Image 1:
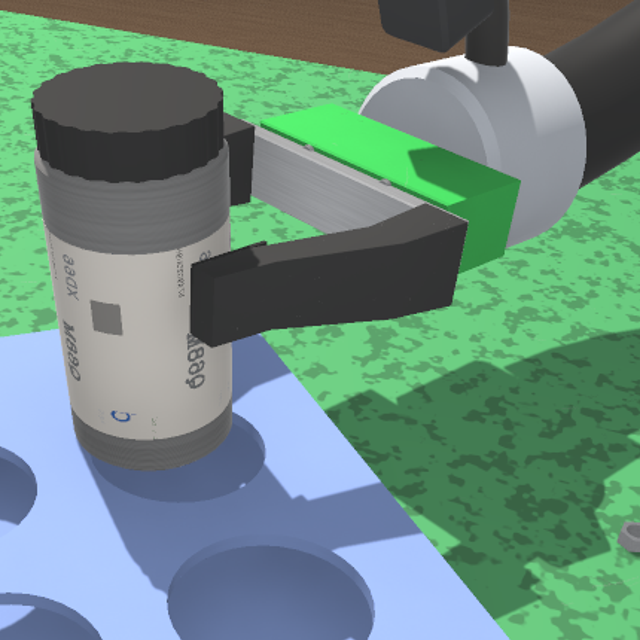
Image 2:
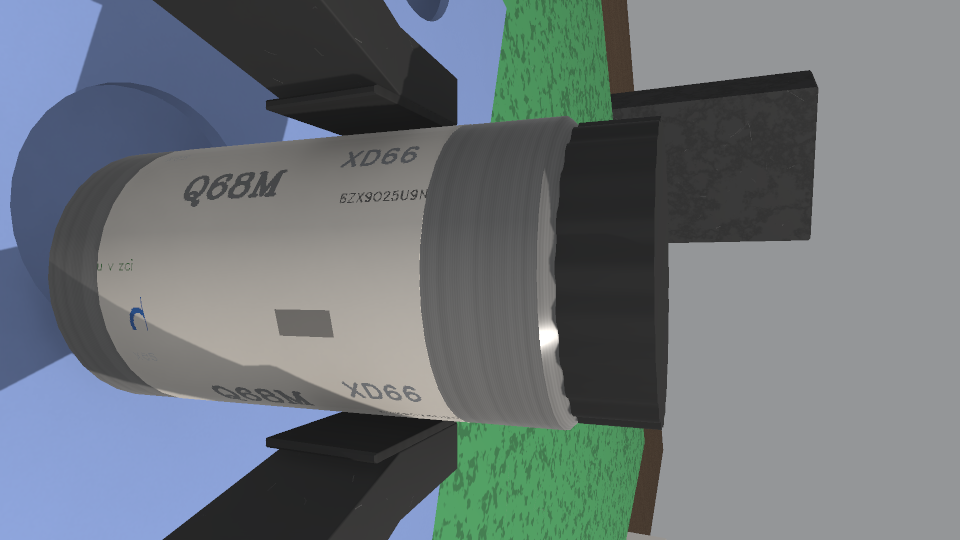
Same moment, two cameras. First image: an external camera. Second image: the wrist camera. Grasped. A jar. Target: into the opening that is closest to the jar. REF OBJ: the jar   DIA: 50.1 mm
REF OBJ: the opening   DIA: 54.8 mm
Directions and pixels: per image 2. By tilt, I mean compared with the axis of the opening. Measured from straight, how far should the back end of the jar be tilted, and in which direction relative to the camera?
4°, toward the camera
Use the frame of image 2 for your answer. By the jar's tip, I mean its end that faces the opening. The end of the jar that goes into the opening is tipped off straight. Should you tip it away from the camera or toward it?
away
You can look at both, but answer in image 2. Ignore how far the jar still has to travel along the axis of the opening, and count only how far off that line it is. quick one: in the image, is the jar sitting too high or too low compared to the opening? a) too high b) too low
b
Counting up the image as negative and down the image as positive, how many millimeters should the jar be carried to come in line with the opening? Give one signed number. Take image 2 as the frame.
-12.5 mm
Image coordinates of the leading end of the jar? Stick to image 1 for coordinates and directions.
(153, 424)
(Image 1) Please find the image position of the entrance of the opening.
(178, 447)
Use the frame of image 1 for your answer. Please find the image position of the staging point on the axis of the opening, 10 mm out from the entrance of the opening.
(178, 421)
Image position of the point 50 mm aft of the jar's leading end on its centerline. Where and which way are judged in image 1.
(142, 283)
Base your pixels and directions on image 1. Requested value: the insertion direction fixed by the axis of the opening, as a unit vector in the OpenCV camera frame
[-0.06, 0.76, 0.65]
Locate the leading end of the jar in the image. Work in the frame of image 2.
(160, 274)
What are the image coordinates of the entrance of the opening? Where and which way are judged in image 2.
(153, 215)
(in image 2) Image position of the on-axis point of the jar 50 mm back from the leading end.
(368, 273)
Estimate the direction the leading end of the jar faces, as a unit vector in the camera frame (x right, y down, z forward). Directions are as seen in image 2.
[-0.94, 0.00, 0.33]
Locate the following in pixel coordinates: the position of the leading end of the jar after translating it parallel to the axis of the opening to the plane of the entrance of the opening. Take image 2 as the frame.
(154, 274)
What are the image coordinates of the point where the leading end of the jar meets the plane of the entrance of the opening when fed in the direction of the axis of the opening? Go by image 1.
(153, 429)
